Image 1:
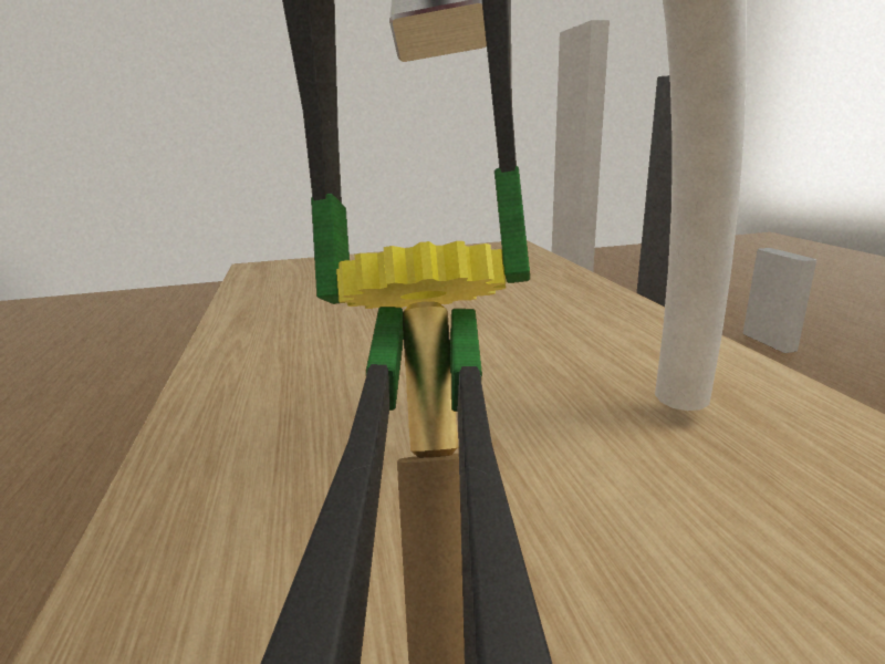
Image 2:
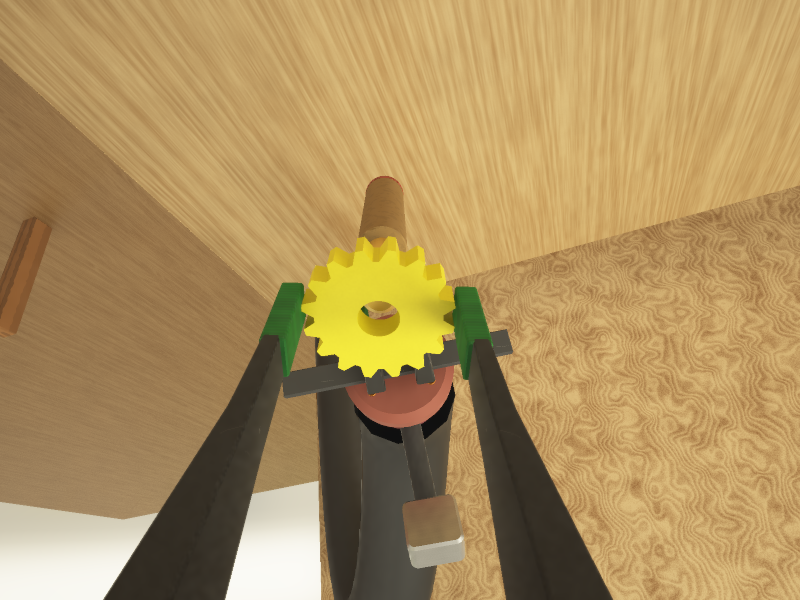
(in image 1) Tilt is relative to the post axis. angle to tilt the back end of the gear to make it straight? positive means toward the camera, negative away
-5°
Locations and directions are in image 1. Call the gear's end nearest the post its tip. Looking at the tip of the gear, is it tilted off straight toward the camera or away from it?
Away
